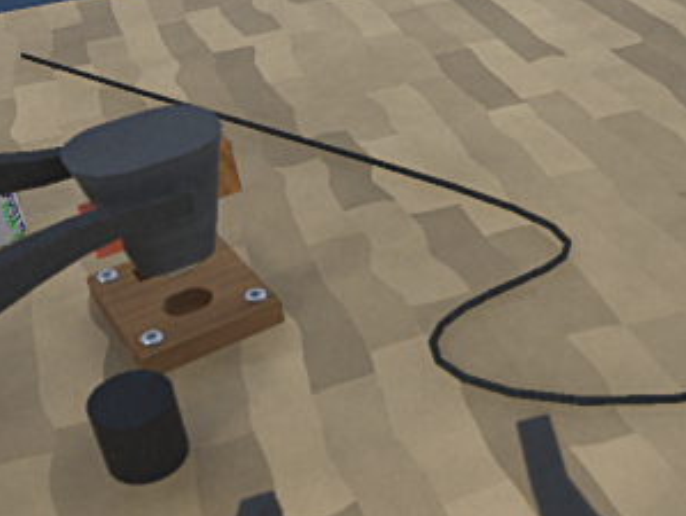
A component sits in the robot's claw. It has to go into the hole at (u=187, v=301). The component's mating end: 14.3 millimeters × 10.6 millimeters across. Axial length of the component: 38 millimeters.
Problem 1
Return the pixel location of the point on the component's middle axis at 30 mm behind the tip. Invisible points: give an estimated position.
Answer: [150, 169]
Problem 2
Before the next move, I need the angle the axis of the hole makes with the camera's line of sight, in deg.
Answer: 55°
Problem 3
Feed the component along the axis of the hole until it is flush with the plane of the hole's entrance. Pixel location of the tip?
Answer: [201, 357]
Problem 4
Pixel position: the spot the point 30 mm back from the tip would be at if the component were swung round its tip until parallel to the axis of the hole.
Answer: [153, 170]
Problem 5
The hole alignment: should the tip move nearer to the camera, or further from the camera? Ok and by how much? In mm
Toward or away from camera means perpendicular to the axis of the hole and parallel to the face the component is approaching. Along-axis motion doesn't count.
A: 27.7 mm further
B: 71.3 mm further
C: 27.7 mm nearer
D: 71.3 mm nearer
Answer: A
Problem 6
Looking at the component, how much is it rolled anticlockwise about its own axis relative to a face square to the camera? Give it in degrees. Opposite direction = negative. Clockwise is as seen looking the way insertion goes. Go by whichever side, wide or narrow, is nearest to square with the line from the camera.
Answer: +11
